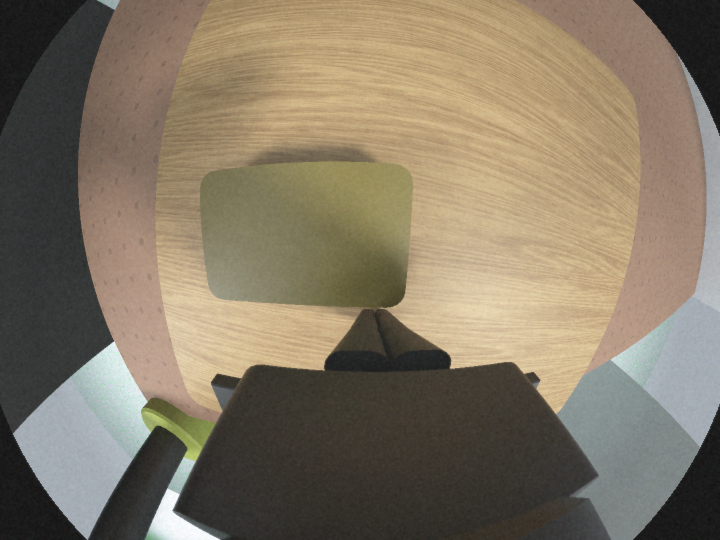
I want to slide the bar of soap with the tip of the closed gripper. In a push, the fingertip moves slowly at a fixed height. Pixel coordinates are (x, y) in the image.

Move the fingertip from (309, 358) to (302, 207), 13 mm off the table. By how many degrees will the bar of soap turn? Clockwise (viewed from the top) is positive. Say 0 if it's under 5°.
0
